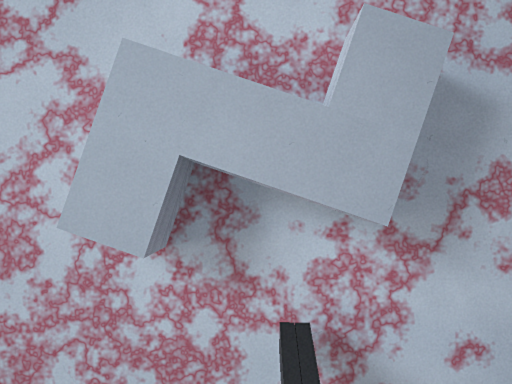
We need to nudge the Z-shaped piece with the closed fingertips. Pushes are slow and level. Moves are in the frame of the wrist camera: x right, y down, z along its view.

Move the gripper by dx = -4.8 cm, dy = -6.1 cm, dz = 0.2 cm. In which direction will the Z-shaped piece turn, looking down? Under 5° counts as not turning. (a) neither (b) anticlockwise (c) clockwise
c
